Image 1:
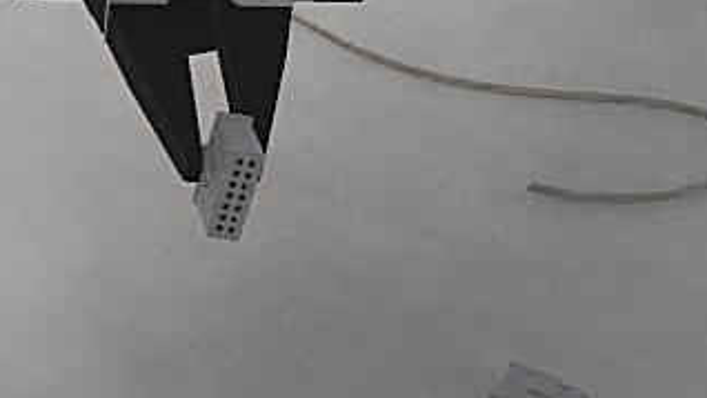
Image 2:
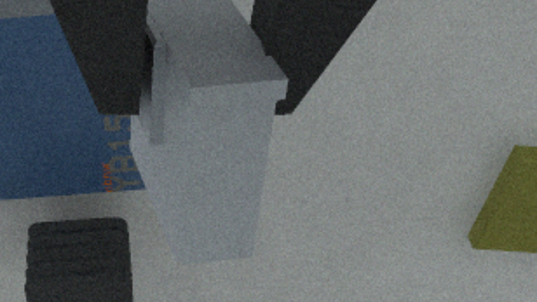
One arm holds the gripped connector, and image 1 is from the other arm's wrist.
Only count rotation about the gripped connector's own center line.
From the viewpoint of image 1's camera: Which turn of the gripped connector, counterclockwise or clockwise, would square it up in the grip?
counterclockwise

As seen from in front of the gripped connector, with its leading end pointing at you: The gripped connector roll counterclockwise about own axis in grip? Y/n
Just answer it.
no
